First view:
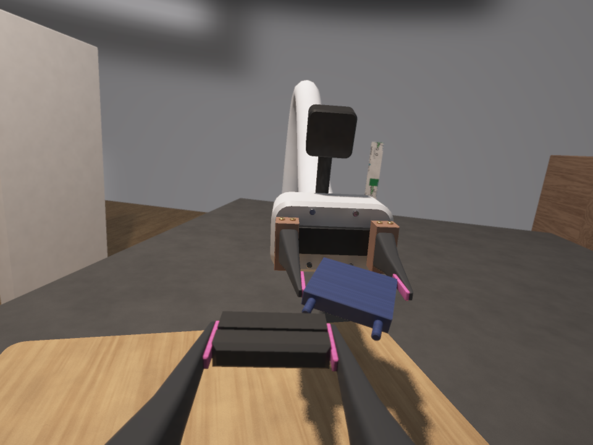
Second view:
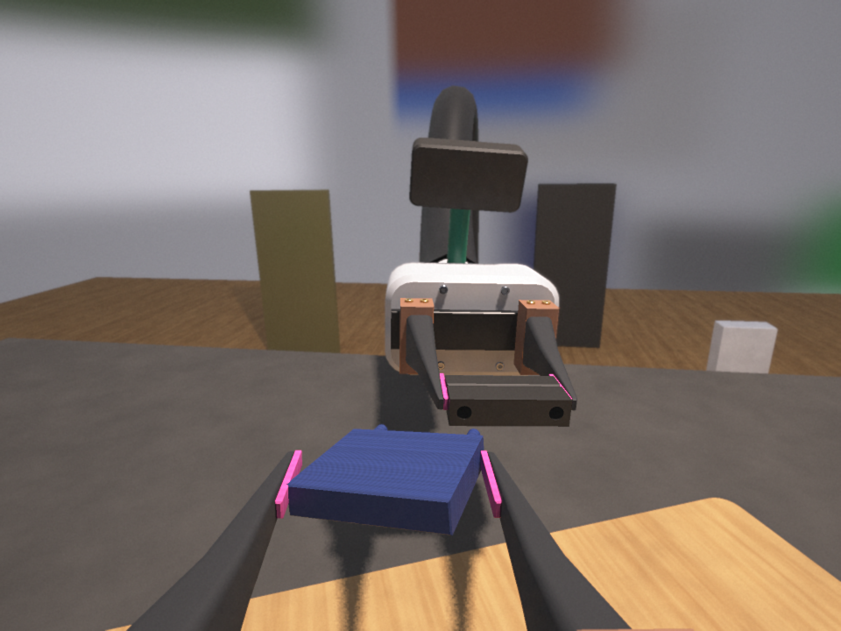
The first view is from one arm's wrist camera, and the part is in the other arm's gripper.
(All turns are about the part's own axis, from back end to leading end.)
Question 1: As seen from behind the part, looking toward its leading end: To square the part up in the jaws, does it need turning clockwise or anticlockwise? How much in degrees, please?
6 degrees clockwise

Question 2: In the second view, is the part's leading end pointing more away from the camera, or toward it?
away

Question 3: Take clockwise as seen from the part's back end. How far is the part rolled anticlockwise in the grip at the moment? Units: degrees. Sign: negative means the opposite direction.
6

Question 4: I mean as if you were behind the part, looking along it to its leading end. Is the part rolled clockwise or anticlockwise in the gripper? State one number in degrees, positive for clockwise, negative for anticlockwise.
-6

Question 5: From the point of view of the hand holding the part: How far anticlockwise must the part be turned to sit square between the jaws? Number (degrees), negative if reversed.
-6
